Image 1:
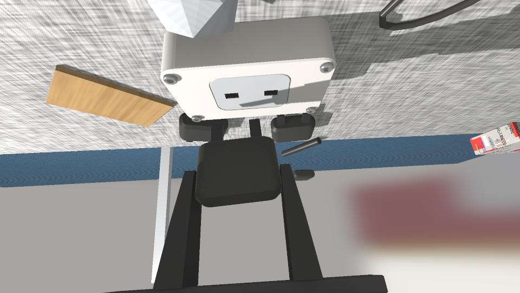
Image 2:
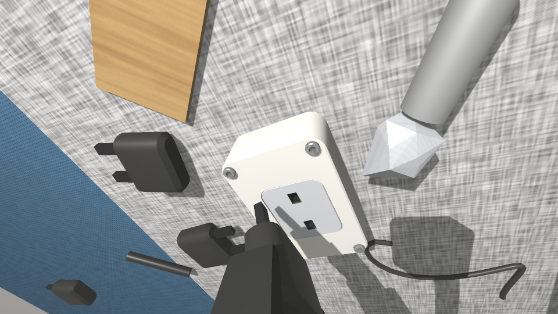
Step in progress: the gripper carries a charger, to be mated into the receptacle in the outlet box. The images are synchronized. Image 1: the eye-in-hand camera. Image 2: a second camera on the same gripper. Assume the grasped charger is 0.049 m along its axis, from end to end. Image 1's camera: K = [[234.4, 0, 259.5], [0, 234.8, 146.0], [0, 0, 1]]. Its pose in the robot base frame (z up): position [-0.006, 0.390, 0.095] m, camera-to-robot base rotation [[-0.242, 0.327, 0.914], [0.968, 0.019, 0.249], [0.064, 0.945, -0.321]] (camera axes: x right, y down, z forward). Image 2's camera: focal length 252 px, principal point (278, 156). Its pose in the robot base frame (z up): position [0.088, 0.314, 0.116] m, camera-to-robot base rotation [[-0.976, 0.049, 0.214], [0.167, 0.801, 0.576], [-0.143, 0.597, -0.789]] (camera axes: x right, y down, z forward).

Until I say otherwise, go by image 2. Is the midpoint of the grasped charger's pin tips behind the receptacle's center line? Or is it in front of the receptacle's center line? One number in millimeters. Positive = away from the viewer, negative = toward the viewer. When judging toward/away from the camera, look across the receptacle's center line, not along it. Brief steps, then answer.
Image 2: leading end at (270, 220), receptacle at (302, 212)
Image 1: leading end at (236, 122), receptacle at (251, 94)
Let g be the gap along the axis, d the offset away from image 2's camera, and s the offset to the right in image 2
s ≈ -15.7 mm
In image 2 it looks 5.7 mm out along the axis: 0.76 g + 0.65 d + 0.05 s = 5.7
In image 1 it looks -10.2 mm across the axis (right is positive): 0.88 d + 0.47 s = -10.2
Solving: g = 11.3 mm, d = -3.2 mm
So: -3.2

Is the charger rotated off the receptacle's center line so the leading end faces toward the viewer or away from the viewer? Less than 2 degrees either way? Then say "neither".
away

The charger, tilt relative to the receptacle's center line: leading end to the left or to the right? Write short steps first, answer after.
Leading end at (270, 220)
30 mm back along its center line: (282, 274)
If it were straight, that would be at (258, 279)
The difference has a component of 23.9 px to the right
At about 2.5 px/mm, that's 23.9 / 2.5 = 9.6 mm
Its back end leans asin(9.6 / 30) = 19° that way, so its leading end points to the left
So: left

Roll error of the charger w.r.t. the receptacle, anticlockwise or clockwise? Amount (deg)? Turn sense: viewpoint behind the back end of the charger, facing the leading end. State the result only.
0 degrees

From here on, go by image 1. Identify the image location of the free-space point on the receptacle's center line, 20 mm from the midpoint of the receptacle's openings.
(253, 127)

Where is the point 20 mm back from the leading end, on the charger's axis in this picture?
(237, 149)

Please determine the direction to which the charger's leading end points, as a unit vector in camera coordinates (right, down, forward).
[-0.10, -0.78, 0.62]

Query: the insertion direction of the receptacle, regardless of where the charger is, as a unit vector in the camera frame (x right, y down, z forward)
[-0.06, -0.94, 0.32]

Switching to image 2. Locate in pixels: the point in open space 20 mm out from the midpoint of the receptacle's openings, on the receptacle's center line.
(299, 244)

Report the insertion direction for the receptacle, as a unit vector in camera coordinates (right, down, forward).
[0.14, -0.60, 0.79]

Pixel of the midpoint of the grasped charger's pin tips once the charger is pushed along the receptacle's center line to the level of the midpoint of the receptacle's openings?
(274, 203)

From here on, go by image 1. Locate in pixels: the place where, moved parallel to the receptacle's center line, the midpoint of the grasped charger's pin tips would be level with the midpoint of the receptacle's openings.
(235, 106)
